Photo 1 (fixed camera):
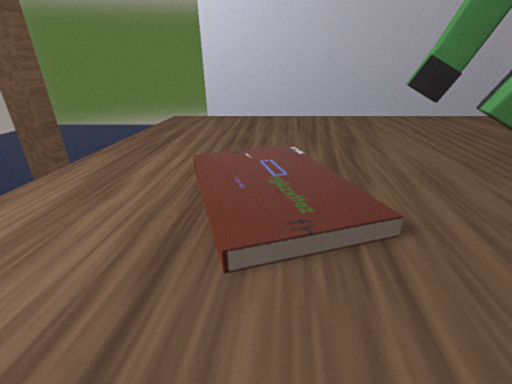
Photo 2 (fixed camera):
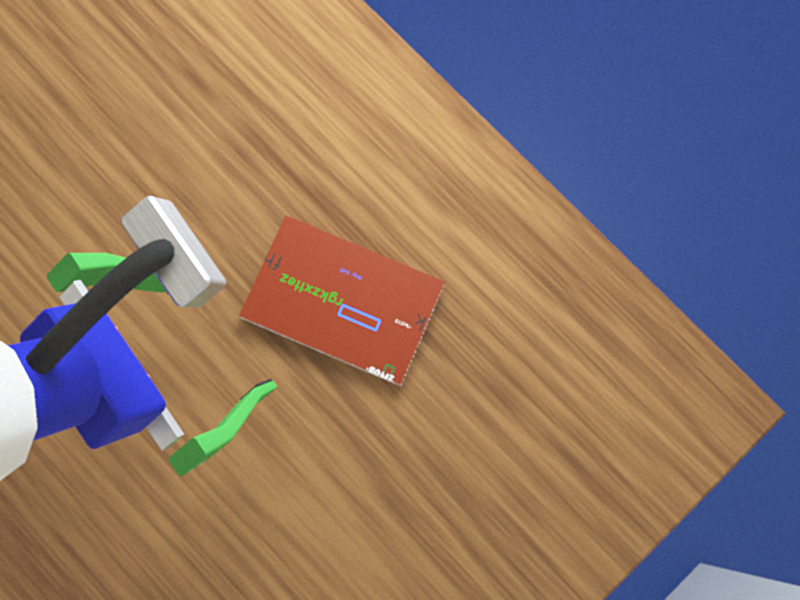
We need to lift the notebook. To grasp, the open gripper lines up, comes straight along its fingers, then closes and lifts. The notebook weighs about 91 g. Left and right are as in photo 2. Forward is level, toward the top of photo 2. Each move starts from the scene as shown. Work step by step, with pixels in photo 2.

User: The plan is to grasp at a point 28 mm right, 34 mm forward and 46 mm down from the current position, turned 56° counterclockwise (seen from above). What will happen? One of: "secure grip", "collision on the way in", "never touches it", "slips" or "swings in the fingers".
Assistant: Open fingertips: (218, 298) and (336, 295)
Their height above the table: 11 mm
Way in: a finger hits the notebook at (345, 309).
Answer: collision on the way in

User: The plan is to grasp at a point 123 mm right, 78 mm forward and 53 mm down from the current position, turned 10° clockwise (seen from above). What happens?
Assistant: Open fingertips: (383, 189) and (434, 291)
Their height above the table: 4 mm
Way in: a finger hits the notebook at (420, 306).
Answer: A finger hits the notebook on the way in.
